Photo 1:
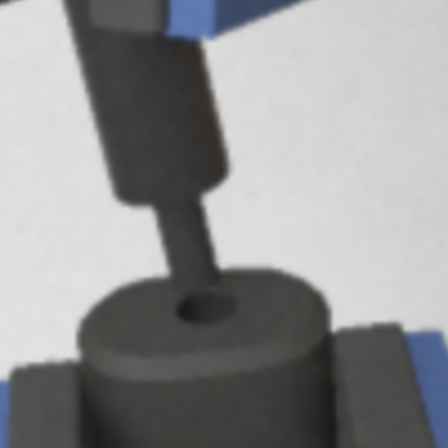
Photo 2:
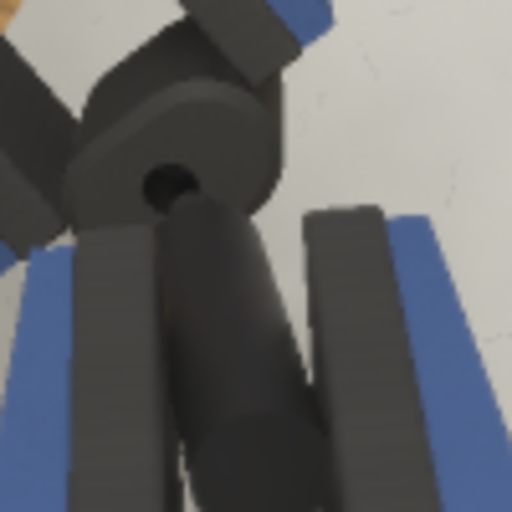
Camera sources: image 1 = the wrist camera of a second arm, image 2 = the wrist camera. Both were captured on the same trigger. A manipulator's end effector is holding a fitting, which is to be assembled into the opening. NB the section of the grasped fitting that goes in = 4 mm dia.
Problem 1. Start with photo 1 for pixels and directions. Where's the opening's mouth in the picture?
(206, 306)

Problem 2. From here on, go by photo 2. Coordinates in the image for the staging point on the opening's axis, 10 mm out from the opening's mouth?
(165, 238)

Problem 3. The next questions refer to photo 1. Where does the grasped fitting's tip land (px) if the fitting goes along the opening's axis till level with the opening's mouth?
(197, 290)

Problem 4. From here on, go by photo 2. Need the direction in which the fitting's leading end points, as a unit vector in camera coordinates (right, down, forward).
[-0.09, -0.32, 0.94]

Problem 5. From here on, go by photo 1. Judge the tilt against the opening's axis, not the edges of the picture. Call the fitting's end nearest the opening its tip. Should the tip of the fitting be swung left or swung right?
It should be swung left.

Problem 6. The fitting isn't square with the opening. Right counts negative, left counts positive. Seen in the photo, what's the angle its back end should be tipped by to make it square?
-6°

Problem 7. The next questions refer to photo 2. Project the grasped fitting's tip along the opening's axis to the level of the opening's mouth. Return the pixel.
(193, 208)

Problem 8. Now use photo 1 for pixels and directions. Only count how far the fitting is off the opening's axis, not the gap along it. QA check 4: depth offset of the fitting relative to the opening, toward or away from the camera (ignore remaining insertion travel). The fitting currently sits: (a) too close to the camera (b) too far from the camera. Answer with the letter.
b

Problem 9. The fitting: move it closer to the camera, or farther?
Closer

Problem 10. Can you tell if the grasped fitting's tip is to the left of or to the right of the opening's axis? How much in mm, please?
0.5 mm left

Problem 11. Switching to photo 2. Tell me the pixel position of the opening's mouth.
(171, 191)

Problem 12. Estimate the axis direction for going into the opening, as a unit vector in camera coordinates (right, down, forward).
[0.05, -0.32, 0.95]

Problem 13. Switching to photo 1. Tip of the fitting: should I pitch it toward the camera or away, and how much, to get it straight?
Away, 5°

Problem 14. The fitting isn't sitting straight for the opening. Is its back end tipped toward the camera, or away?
Away

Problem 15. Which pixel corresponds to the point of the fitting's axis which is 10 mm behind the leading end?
(168, 167)

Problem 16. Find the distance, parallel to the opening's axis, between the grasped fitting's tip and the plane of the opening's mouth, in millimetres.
1.0 mm

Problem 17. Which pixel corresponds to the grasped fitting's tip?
(196, 279)

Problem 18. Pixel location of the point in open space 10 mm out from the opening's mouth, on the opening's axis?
(193, 196)

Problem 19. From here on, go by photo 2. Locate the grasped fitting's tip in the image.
(193, 212)

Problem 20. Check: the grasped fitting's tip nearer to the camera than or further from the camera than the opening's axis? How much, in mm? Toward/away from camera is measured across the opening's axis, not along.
1.2 mm further

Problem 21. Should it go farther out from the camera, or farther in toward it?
Farther in toward the camera, 1.2 mm.
